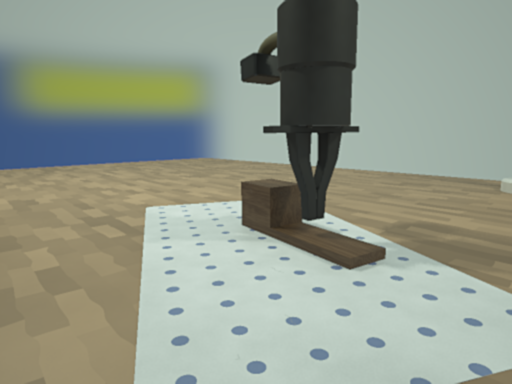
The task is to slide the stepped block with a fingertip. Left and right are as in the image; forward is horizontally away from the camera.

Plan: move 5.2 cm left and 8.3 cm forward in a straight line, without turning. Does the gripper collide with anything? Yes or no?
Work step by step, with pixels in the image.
Path of the gripper's tip: [313, 218] to [257, 202]
Height above the table: 2.4 cm to 2.4 cm
After 3.4 cm, a finger hits the stepped block at [286, 185].
Answer: Yes
